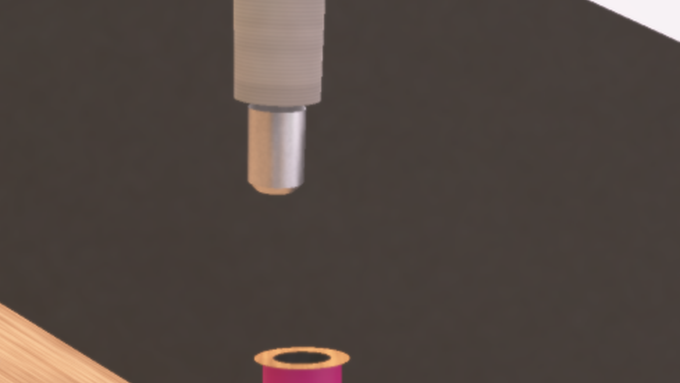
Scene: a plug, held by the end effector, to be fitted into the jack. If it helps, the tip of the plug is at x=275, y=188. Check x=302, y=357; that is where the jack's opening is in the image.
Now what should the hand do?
Tilt the plug's tail end 2° left and 15° away from the camera, pivoting on its leading end. Shift the plug 4 mm right and 5 mm towards the camera. Then slide it straight in.
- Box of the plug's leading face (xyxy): [256, 183, 294, 194]
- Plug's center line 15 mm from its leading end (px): x=277, y=91
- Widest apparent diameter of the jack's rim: 58 px
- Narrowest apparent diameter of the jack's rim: 13 px
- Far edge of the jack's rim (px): x=301, y=351
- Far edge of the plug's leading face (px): x=275, y=183
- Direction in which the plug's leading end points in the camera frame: [-0.04, 0.89, 0.46]
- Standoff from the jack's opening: 27 mm
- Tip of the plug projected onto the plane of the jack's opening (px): x=277, y=351
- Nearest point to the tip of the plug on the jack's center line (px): x=301, y=189
